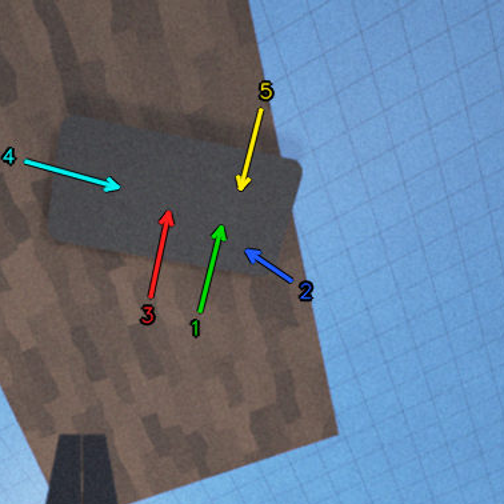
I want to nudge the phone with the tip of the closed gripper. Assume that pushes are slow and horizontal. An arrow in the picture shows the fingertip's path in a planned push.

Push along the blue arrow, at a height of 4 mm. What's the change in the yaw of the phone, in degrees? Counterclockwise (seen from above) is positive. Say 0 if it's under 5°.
0
